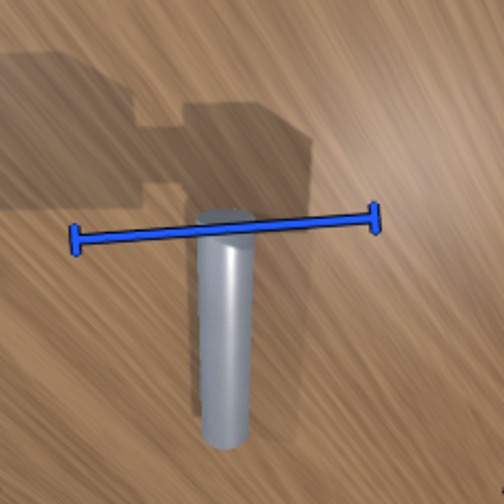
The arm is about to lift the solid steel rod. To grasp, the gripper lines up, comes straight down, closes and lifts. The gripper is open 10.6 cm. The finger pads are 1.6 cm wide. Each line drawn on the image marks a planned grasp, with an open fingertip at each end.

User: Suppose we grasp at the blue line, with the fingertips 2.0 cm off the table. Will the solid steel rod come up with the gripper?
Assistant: No
